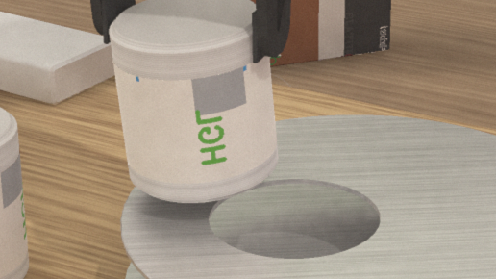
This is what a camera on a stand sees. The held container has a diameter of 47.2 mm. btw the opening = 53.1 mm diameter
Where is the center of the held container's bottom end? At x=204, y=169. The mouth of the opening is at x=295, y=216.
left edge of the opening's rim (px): x=208, y=218
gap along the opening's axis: 7 mm
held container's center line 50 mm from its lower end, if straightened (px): x=200, y=21
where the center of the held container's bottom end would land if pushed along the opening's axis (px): x=205, y=190
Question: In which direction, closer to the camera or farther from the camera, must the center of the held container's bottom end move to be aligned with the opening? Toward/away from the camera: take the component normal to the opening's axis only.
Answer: closer
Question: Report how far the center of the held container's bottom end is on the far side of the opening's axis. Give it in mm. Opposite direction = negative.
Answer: 19
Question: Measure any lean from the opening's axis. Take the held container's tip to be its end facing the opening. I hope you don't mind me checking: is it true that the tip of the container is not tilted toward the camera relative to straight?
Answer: Yes
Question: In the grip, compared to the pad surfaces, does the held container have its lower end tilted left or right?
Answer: right
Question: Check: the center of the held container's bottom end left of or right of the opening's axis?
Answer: left
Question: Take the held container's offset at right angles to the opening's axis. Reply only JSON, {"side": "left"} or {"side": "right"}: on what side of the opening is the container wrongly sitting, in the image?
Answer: {"side": "left"}
